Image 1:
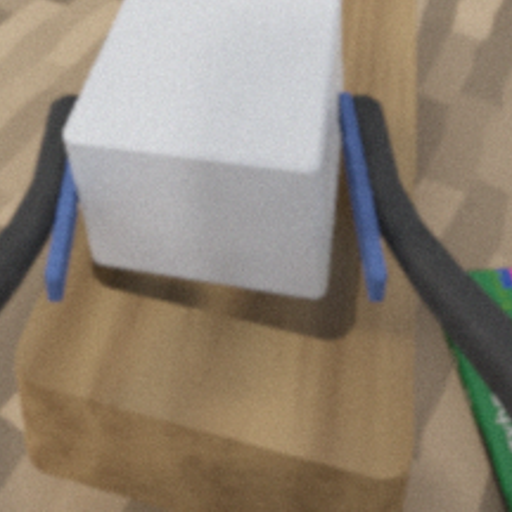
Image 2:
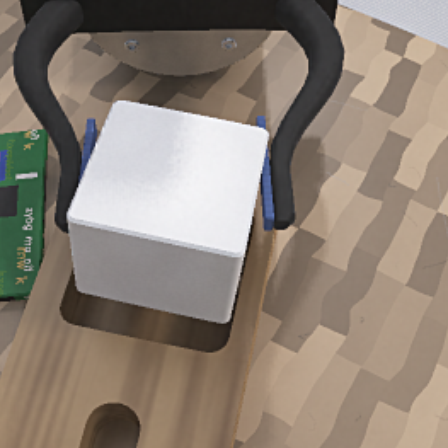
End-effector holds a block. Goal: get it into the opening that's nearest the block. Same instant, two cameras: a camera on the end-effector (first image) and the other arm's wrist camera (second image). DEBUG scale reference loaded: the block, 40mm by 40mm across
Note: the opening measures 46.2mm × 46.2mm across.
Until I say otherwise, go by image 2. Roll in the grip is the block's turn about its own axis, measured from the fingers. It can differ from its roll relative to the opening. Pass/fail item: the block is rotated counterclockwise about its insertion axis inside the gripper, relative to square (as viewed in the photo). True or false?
False
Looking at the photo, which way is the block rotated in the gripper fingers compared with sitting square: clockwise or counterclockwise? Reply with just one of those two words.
clockwise
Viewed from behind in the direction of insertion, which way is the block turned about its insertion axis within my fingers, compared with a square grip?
Clockwise
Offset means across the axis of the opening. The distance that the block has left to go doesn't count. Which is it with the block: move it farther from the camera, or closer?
Move it closer to the camera, 1 mm.
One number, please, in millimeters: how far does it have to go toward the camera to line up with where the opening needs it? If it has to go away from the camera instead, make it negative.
+1 mm
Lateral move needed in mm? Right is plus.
-3 mm
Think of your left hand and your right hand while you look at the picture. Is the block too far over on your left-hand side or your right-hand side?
It's too far over on the right-hand side.
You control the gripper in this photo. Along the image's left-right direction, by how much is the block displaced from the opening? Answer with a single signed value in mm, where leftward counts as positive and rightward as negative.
-3 mm
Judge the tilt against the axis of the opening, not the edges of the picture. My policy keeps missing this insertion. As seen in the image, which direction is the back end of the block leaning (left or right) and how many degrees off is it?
Right, 6 degrees
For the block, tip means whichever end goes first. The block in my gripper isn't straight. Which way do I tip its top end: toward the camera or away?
Toward the camera.
